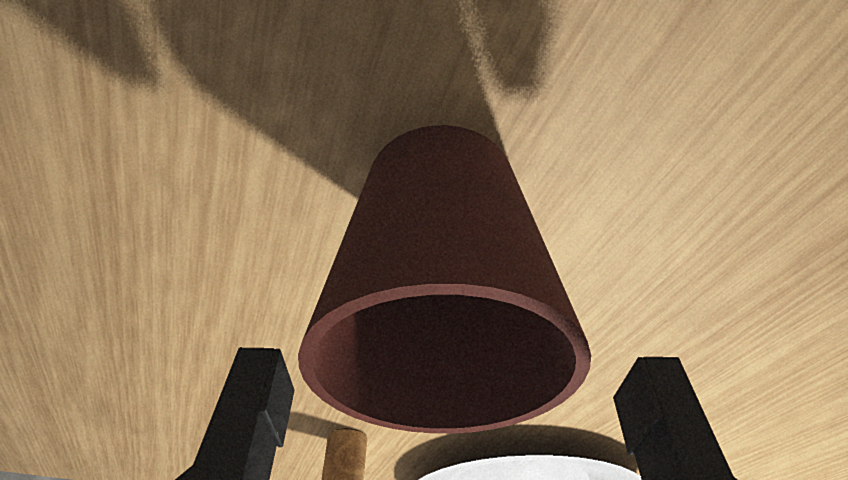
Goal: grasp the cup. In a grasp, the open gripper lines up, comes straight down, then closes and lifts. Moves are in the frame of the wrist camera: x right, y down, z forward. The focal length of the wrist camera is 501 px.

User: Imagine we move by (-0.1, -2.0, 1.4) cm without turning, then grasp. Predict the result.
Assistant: It's held firmly, and lifts cleanly.

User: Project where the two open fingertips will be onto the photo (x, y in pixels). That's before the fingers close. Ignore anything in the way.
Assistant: (296, 288) and (600, 295)

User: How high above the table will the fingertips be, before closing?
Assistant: 4.5 cm
